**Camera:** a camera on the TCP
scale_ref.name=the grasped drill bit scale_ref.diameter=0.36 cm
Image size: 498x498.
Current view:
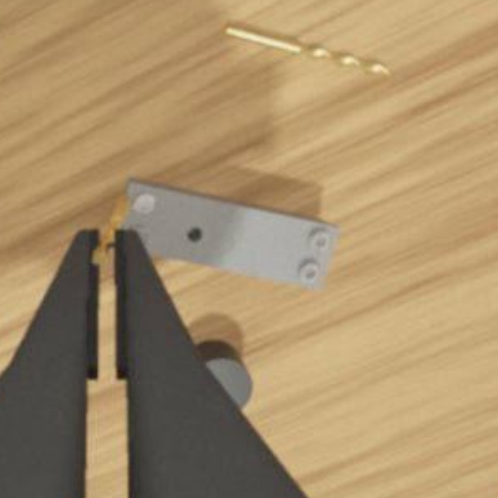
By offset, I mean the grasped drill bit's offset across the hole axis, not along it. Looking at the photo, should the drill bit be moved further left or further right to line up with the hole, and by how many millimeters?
Further right, 20.4 mm
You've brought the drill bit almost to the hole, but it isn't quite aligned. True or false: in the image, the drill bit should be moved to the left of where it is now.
False
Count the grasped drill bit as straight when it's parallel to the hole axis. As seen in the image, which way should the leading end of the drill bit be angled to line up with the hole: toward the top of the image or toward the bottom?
bottom
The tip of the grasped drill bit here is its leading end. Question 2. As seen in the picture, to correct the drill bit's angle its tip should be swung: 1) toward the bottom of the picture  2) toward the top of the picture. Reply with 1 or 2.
1
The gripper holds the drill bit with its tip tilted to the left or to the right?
The tip is tilted to the right.
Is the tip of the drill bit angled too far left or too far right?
Too far right
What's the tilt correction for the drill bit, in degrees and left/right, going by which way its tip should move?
7.7° left
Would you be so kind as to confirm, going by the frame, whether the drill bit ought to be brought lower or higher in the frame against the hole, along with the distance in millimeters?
Lower, 10.3 mm
